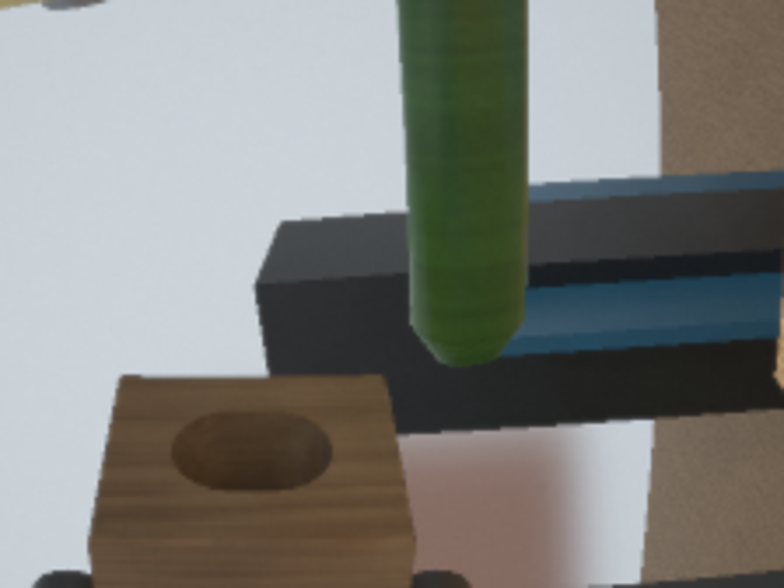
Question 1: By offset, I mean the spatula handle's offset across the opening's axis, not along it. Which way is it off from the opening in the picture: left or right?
Right
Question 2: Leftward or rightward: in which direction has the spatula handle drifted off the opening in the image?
Rightward
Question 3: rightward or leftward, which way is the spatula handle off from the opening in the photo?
rightward
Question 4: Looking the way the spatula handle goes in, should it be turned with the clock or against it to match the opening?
With it
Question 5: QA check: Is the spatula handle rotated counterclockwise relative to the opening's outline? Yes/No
Yes
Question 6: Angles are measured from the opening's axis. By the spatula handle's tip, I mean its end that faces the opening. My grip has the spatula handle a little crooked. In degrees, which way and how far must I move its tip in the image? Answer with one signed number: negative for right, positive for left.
6°
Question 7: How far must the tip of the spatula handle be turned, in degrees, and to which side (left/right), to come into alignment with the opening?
6 degrees, left
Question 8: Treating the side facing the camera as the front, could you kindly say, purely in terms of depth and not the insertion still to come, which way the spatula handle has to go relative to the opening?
Toward the front
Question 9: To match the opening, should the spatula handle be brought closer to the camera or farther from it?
Closer
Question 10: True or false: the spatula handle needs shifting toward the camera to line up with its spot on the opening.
True
